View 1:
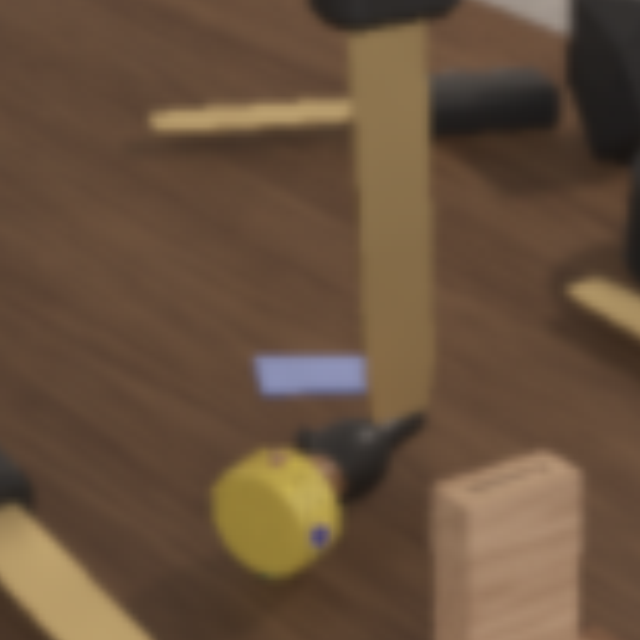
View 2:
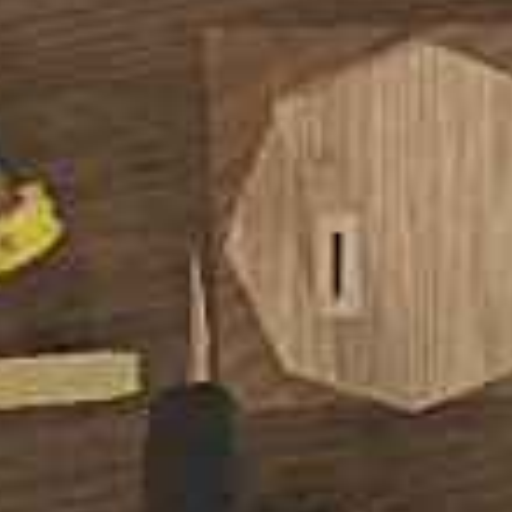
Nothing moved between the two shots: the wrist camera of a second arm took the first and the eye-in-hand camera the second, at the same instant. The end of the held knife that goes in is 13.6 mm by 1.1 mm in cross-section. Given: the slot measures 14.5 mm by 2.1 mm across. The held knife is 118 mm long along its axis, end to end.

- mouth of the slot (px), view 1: (507, 478)
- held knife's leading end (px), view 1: (401, 415)
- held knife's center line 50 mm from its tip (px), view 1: (389, 99)
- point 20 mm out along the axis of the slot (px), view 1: (507, 355)
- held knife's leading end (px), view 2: (199, 278)
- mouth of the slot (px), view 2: (337, 266)
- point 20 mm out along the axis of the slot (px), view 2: (350, 308)
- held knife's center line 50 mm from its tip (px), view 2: (199, 406)
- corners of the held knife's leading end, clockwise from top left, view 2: (194, 254), (197, 253), (203, 302), (201, 302)
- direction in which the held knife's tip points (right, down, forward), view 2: [0.00, -0.40, 0.92]
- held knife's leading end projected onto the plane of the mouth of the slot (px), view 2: (199, 276)
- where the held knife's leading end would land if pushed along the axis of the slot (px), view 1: (401, 420)

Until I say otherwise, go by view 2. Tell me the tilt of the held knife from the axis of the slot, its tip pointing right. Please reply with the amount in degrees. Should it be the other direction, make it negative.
0
